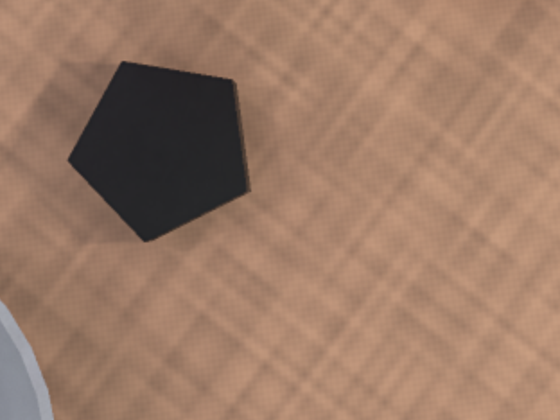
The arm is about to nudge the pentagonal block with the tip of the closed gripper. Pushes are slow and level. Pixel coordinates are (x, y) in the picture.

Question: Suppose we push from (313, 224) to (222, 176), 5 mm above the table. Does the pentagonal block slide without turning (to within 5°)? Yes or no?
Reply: Yes
